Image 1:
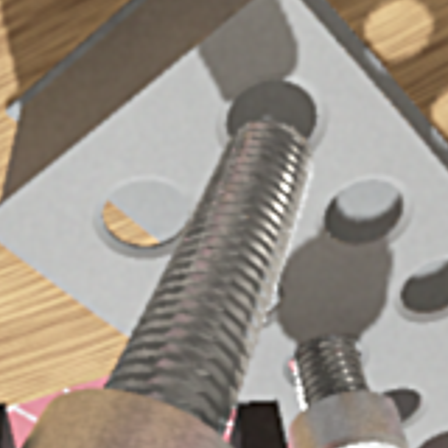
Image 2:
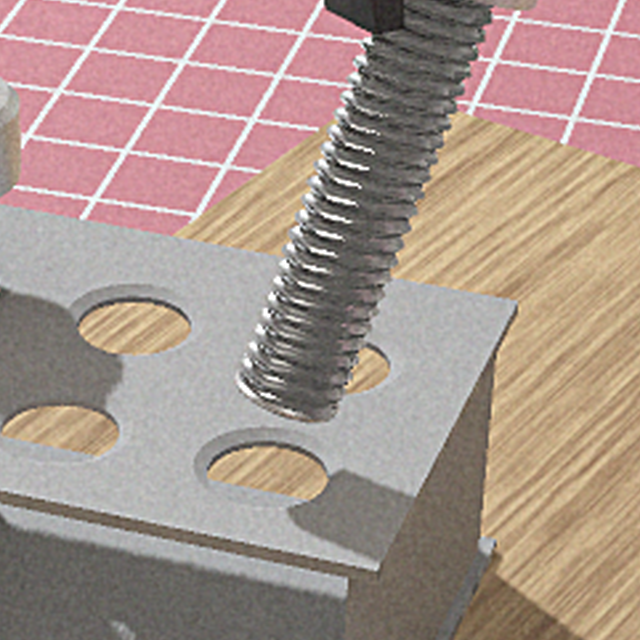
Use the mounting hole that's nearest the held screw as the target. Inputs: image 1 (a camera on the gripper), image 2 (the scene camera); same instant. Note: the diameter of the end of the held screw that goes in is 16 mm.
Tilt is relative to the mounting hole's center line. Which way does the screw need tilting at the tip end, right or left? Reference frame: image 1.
Left
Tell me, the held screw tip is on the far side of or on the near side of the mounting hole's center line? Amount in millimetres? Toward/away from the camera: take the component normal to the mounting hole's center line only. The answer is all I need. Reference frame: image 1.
0.8 mm to the near side
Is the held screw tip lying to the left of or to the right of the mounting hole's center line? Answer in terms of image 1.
Left
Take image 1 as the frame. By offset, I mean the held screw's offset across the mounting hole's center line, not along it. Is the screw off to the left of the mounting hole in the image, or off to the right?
It's off to the left.
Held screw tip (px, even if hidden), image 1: (270, 156)
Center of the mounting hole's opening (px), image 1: (272, 123)
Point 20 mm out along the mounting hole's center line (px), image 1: (292, 187)
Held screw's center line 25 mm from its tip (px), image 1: (234, 248)
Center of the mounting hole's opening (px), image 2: (267, 467)
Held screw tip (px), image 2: (284, 399)
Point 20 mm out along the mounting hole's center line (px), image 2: (272, 347)
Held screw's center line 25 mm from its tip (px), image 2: (346, 238)
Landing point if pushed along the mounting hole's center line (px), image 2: (281, 463)
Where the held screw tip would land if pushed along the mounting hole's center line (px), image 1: (261, 124)
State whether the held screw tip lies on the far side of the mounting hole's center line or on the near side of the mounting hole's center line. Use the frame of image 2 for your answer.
Far side
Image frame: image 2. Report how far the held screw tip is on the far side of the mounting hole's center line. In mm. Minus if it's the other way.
+1.1
